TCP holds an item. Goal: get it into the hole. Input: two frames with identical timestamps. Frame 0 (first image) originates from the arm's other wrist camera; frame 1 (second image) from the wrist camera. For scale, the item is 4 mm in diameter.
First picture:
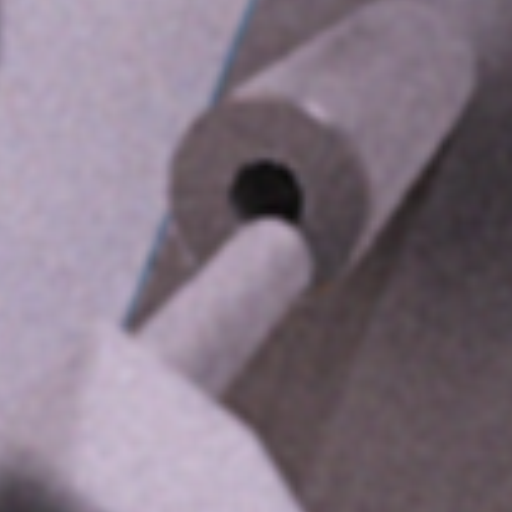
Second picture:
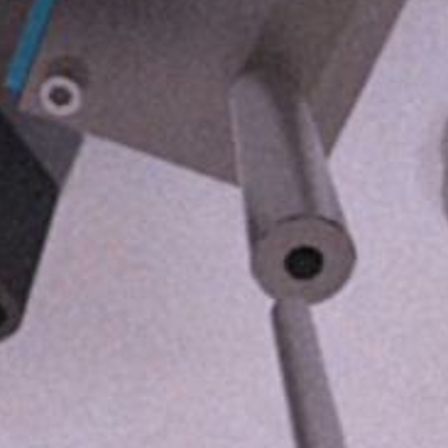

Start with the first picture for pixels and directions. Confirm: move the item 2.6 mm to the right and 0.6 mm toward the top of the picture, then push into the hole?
No. That move goes the wrong way. Shift the item 2.6 mm to the left and 0.6 mm toward the top of the picture. Then push it straight in.
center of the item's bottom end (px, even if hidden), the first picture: [272, 259]
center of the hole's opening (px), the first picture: [266, 199]
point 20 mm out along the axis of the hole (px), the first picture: [171, 290]
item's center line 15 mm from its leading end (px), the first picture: [190, 351]
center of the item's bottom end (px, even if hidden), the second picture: [289, 311]
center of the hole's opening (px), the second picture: [304, 263]
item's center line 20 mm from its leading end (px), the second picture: [318, 442]
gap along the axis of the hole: 10.8 mm
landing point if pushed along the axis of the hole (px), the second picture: [279, 259]
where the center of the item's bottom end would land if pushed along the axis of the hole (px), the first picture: [313, 213]
